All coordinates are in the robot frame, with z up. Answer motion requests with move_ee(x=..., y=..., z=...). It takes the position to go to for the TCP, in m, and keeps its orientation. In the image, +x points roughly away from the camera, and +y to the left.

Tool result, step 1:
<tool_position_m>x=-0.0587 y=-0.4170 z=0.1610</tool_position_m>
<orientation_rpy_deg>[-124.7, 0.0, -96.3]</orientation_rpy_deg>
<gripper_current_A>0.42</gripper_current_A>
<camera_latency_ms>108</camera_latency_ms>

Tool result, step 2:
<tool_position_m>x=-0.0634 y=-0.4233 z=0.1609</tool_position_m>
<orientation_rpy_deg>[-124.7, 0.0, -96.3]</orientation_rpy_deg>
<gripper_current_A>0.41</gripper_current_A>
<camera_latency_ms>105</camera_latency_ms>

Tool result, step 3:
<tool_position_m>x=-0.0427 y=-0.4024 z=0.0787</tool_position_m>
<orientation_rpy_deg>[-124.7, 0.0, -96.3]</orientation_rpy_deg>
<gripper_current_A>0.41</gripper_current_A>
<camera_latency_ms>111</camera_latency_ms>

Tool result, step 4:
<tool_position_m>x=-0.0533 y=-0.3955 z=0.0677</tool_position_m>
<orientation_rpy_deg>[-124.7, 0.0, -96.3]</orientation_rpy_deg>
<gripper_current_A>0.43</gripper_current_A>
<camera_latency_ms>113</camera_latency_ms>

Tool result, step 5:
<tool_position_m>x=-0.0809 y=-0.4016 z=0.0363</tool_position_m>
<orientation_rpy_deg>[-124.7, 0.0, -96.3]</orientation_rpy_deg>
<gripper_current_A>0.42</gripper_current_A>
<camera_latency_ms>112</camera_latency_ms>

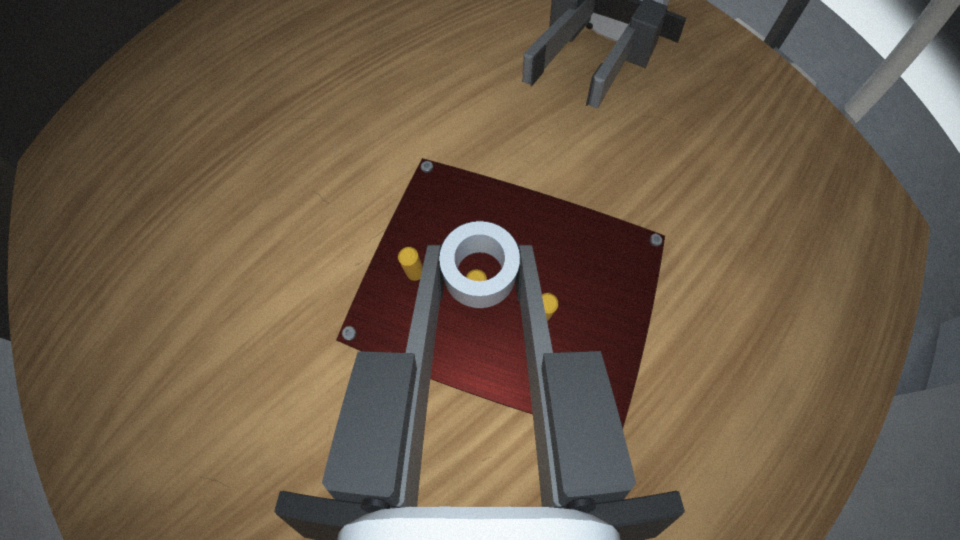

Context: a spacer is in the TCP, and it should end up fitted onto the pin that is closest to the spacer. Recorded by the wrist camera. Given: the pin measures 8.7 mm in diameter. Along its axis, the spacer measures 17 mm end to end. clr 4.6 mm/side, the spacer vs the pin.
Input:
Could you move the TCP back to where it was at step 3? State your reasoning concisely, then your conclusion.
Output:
Now at x=-0.0809 y=-0.4016 z=0.0363
Move by x=0.0382 y=-0.0008 z=0.0424
x: -0.0809 + 0.0382 = -0.0427
y: -0.4016 - 0.0008 = -0.4024
z: 0.0363 + 0.0424 = 0.0787
Final answer: move_ee(x=-0.0427, y=-0.4024, z=0.0787)

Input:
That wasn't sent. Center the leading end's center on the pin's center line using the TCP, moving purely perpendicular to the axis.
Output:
move_ee(x=-0.0804, y=-0.4001, z=0.0363)

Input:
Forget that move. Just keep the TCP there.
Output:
move_ee(x=-0.0809, y=-0.4016, z=0.0363)
